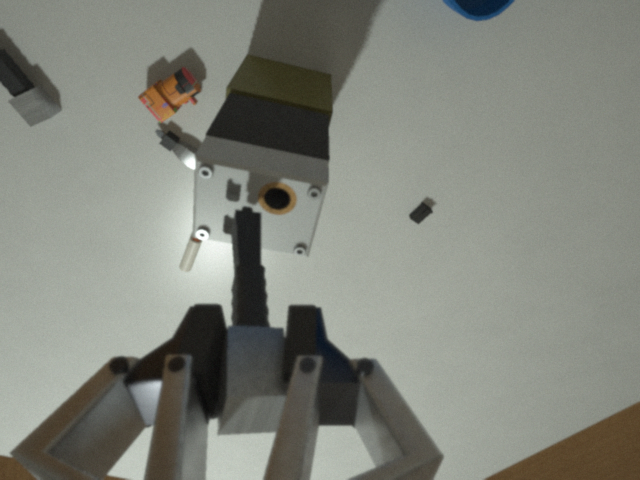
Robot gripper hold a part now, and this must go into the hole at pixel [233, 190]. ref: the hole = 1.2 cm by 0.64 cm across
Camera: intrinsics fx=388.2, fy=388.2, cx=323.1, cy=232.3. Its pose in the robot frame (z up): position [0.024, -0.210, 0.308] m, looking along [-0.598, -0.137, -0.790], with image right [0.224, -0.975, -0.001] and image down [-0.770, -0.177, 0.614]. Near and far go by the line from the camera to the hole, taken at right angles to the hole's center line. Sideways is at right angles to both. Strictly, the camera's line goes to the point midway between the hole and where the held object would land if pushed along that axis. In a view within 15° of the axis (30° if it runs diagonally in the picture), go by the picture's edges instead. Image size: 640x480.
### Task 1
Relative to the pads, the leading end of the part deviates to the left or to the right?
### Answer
left
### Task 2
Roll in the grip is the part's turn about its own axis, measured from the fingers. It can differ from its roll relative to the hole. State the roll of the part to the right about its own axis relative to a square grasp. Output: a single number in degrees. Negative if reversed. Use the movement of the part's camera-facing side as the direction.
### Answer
16
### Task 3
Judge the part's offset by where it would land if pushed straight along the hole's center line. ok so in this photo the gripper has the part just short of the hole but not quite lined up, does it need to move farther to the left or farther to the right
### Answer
farther to the left
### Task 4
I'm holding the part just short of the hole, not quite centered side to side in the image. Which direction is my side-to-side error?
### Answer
Rightward.
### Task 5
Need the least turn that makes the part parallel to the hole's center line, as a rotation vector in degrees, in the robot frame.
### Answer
[-10, 0, 0]
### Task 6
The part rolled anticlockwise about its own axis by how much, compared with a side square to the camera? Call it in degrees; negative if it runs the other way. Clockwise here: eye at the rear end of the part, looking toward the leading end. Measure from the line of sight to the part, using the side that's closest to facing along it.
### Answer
-11
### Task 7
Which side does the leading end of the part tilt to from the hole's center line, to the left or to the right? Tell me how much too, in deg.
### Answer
left, 10°
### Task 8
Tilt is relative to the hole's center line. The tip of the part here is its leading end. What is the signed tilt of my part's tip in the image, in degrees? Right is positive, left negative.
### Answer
-10°
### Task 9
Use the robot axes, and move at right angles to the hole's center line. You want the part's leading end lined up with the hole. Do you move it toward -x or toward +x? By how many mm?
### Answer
+x, 7.8 mm
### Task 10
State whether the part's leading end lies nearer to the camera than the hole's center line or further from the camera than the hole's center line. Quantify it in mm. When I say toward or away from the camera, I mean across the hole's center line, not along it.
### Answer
further, 6.7 mm
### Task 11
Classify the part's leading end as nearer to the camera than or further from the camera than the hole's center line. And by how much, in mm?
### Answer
further, 6.7 mm
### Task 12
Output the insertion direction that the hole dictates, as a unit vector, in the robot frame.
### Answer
[0.00, 0.00, -1.00]
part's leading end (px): (245, 215)
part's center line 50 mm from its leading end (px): (248, 299)
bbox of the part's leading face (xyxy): [238, 205, 252, 224]
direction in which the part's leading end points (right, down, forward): [-0.17, -0.63, 0.76]
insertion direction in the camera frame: [0.00, -0.61, 0.79]
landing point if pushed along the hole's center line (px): (247, 207)
